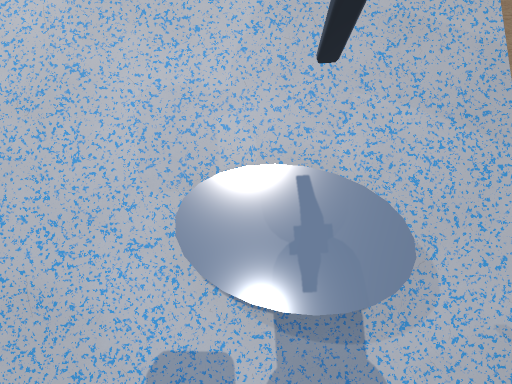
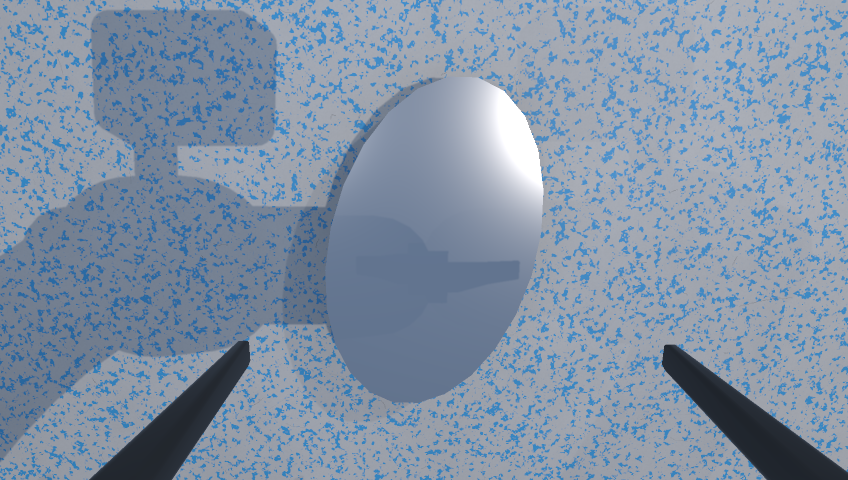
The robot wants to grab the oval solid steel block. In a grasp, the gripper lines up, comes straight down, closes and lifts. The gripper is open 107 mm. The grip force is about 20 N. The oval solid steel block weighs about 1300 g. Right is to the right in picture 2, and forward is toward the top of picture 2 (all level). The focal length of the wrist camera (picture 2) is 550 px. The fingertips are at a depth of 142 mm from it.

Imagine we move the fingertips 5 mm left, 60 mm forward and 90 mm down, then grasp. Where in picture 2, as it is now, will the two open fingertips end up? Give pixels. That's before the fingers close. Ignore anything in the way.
[295, 107] and [569, 110]

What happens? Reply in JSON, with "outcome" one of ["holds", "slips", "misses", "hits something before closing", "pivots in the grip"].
{"outcome": "slips"}
